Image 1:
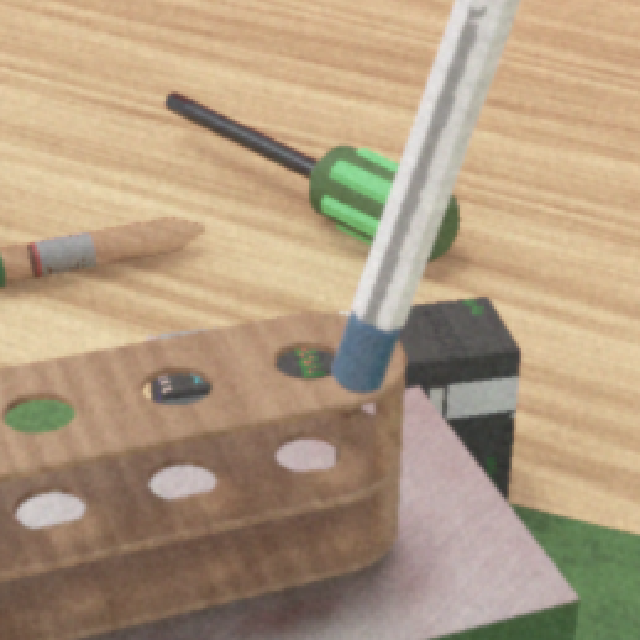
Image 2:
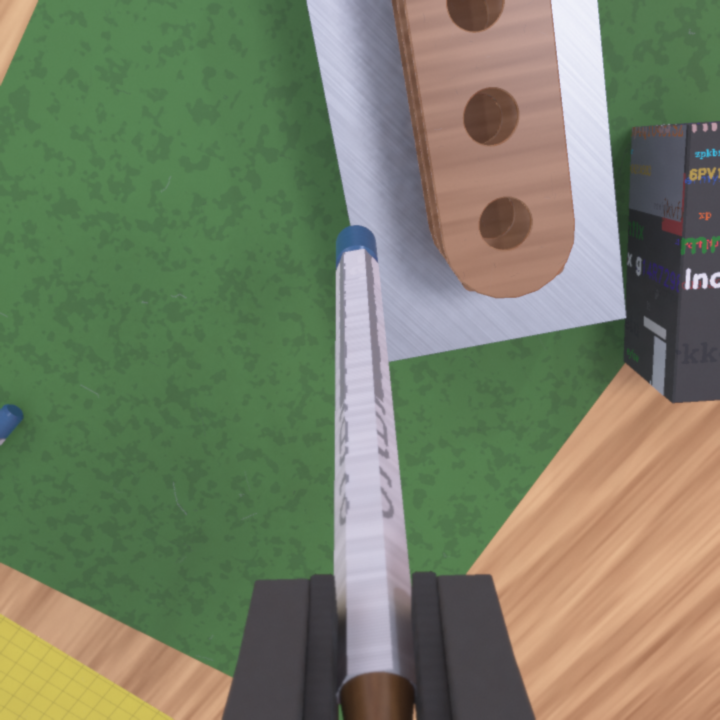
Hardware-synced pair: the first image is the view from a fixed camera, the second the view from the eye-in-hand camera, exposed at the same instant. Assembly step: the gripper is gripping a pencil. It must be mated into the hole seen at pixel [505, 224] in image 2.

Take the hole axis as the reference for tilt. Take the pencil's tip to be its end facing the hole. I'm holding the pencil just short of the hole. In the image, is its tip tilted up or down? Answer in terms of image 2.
Up
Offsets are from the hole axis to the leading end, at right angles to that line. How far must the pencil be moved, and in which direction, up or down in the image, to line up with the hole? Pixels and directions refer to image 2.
1.6 mm up
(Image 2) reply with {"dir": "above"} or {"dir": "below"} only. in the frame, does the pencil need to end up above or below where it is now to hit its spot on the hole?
{"dir": "above"}
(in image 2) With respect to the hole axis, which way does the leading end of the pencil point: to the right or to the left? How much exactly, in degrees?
left, 1.4°
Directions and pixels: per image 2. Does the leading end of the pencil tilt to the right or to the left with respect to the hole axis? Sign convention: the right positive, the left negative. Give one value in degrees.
-1.4
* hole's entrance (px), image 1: (308, 359)
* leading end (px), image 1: (354, 382)
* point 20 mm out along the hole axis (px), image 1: (308, 256)
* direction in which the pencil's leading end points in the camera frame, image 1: [-0.30, 0.82, 0.49]
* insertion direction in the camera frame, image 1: [-0.03, 0.81, 0.59]
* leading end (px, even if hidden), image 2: (356, 241)
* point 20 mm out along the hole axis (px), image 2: (524, 235)
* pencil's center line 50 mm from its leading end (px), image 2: (362, 386)
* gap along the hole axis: 16.8 mm
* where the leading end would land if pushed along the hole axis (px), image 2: (356, 231)
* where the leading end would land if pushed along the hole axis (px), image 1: (352, 473)
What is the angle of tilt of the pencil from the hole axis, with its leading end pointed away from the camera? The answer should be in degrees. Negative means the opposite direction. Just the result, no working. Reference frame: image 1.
-4.5
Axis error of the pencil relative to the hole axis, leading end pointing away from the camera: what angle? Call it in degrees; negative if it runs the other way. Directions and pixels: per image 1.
-4.5
